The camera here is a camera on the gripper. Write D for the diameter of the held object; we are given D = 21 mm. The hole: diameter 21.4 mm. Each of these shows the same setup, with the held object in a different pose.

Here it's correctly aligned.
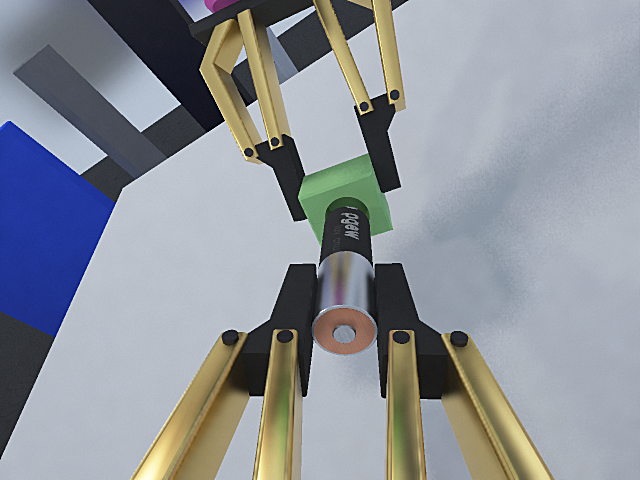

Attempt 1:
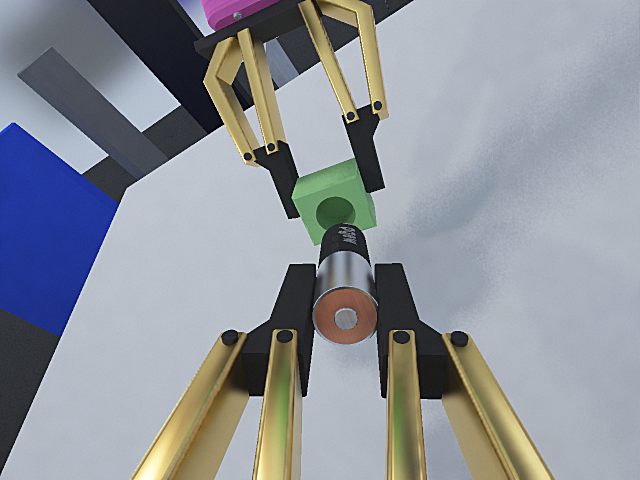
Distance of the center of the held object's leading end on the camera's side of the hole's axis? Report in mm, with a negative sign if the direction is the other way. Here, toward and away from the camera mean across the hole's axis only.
0.5

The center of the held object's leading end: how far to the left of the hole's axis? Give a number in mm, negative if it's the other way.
-4.9

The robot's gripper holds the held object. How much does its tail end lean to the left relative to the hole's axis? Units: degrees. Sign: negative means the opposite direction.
-1

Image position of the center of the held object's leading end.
(343, 244)

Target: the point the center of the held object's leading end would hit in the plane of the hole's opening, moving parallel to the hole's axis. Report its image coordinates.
(344, 214)

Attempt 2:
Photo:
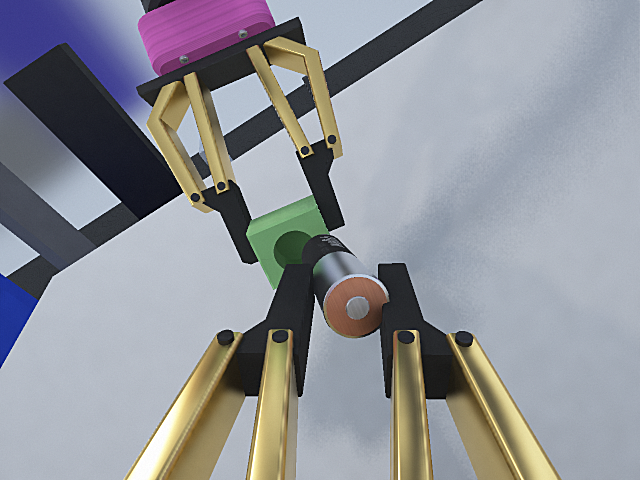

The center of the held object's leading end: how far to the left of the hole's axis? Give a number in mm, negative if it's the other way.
-13.0

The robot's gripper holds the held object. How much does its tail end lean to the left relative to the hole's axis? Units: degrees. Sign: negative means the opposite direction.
-4

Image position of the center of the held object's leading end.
(323, 255)

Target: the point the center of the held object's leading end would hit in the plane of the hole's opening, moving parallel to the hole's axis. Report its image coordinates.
(322, 249)

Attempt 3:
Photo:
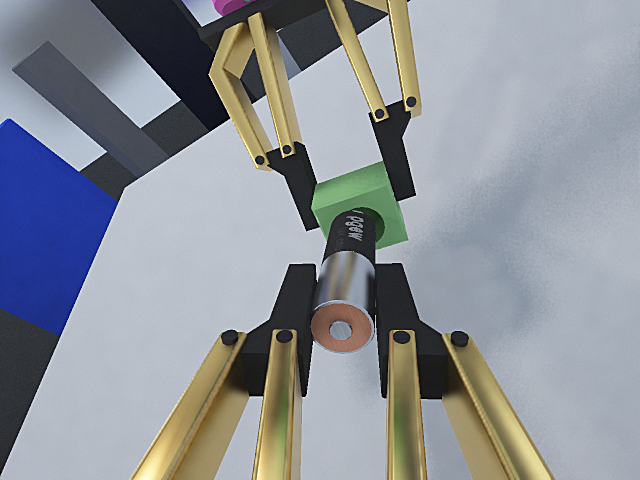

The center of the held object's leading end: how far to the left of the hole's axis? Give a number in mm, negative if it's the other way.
4.1

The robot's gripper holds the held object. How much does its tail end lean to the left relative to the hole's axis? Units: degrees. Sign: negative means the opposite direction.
3

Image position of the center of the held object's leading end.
(352, 231)

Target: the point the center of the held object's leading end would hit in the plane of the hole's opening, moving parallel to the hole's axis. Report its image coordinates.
(352, 227)

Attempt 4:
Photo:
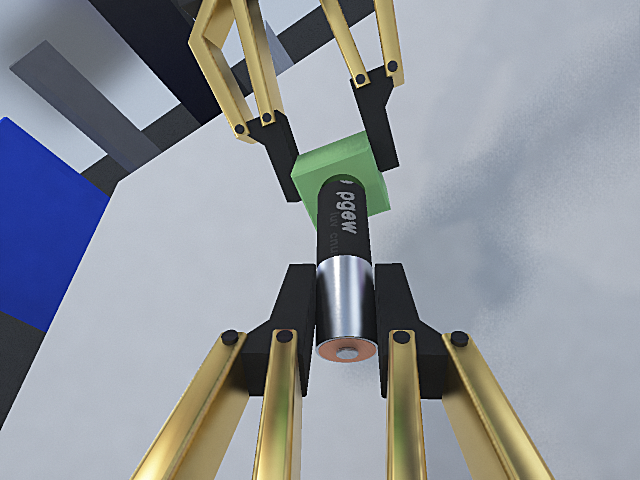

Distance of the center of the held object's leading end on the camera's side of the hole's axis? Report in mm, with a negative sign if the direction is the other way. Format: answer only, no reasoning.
3.3

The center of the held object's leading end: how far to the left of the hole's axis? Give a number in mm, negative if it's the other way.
0.4

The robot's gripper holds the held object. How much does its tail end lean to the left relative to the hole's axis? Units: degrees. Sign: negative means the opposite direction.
-4

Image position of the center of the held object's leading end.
(341, 197)

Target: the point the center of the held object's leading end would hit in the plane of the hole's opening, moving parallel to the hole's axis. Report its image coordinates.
(342, 189)

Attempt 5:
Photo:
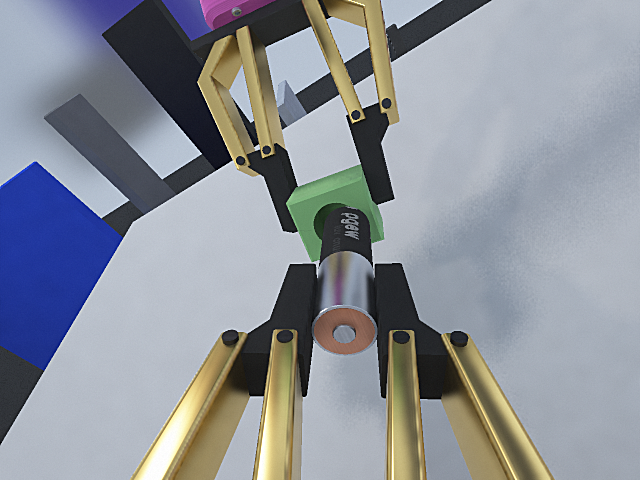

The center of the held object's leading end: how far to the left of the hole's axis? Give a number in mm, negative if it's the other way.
-4.9

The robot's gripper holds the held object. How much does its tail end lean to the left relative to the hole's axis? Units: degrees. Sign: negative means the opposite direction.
-3

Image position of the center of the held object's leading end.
(346, 226)

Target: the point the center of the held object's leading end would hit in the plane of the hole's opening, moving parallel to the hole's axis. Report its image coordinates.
(347, 225)
